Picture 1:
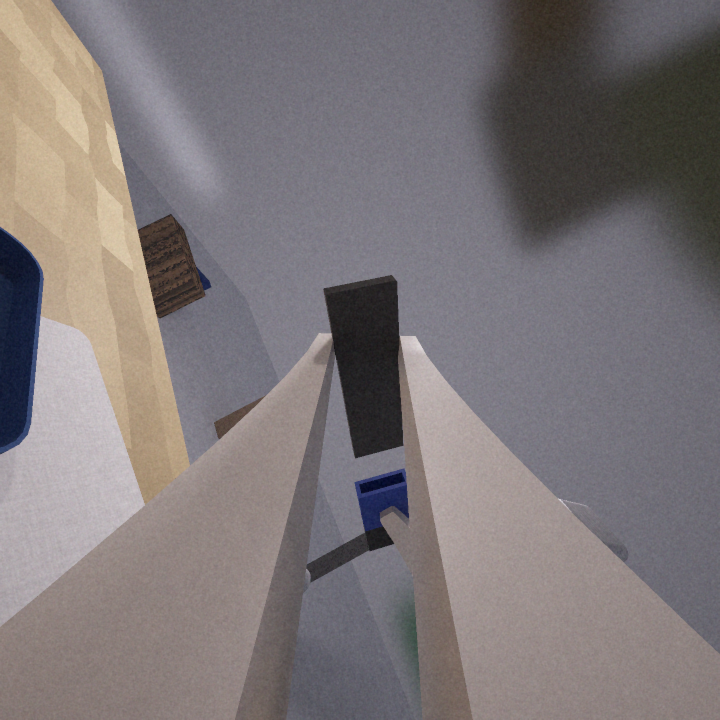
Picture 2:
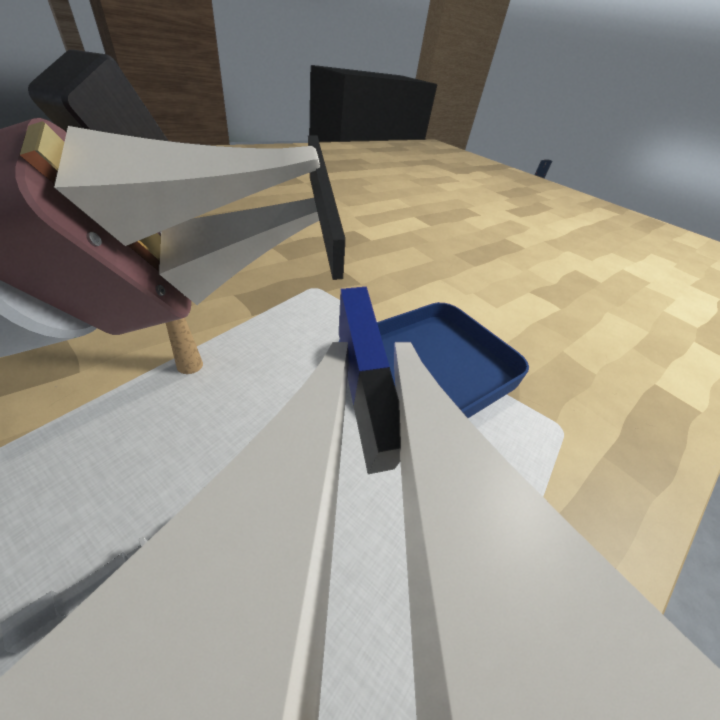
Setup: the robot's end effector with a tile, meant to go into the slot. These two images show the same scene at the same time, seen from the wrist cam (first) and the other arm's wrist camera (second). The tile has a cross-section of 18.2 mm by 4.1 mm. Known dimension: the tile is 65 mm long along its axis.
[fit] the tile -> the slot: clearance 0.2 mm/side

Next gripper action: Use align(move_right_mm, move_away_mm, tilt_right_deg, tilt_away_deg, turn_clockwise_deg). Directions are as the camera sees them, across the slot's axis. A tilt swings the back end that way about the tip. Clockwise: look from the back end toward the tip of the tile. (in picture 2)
align(0.1, 0.0, 0, 0, 0)

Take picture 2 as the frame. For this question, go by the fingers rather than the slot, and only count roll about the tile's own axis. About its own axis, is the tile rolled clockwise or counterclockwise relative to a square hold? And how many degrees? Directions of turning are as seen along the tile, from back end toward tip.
15.5 deg counterclockwise
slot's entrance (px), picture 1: (382, 482)
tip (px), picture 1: (377, 448)
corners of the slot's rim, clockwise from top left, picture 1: (358, 484), (401, 472), (405, 481), (361, 493)
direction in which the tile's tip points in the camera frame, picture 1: [0.10, 0.79, 0.60]
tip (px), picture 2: (338, 261)
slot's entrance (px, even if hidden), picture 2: (351, 311)
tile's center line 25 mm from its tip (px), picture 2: (327, 215)
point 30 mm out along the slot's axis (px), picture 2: (335, 246)
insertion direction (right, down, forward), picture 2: [0.20, 0.85, -0.49]
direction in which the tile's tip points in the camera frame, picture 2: [0.21, 0.85, -0.48]
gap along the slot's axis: 22.6 mm
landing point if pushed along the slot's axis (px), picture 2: (351, 311)
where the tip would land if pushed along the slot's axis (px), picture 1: (382, 483)

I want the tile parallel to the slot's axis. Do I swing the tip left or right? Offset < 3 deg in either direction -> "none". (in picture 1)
none
